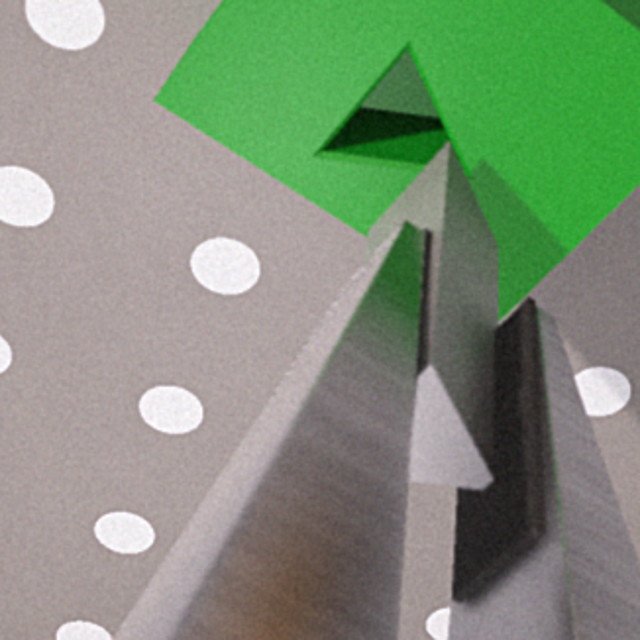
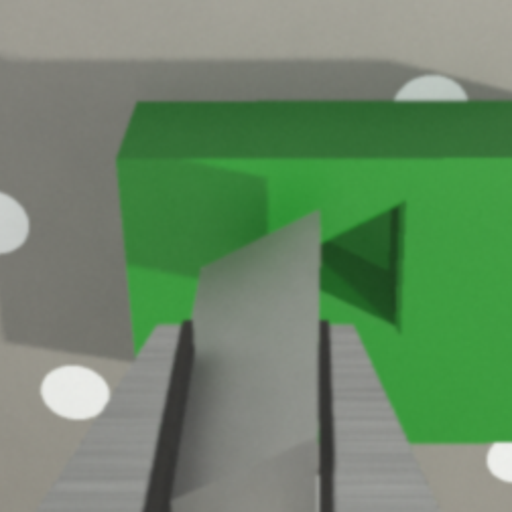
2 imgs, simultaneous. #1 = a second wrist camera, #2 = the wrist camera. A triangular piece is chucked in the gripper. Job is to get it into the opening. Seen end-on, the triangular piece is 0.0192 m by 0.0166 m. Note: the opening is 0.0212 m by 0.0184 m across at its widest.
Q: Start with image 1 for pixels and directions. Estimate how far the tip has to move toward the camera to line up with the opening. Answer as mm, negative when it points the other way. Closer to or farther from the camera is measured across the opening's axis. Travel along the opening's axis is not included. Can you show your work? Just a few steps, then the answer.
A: Image 1: tip at (439, 206), opening at (398, 127)
Image 2: tip at (279, 268), opening at (355, 270)
Let g be the gap along the axis, d the offset away from image 1's camera, and s the offset to the right in image 1
s ≈ 7.5 mm
In image 1 it looks 10.2 mm out along the axis: 0.49 g + 0.87 d - 0.04 s = 10.2
In image 2 it looks -0.9 mm out along the axis: 0.54 g - 0.75 d + 0.37 s = -0.9
Solving: g = 5.6 mm, d = 8.9 mm
=> +8.9
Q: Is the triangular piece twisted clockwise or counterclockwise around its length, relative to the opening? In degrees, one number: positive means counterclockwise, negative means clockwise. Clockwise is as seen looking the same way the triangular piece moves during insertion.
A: 0
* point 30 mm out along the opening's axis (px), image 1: (375, 248)
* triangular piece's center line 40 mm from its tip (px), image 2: (265, 470)
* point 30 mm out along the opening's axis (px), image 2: (364, 404)
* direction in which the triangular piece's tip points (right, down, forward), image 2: [0.01, -0.46, 0.89]
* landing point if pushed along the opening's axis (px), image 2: (281, 247)
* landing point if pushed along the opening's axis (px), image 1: (441, 186)
